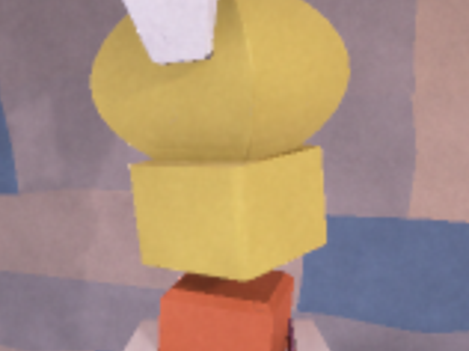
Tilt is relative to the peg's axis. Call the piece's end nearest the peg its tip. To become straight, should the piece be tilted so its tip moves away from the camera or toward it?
It should be tilted so its tip moves away from the camera.
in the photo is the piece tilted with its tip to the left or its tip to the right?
right
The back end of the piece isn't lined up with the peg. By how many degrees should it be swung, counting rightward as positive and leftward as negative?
+9°
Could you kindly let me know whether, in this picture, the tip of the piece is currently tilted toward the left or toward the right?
The tip is tilted toward the right.
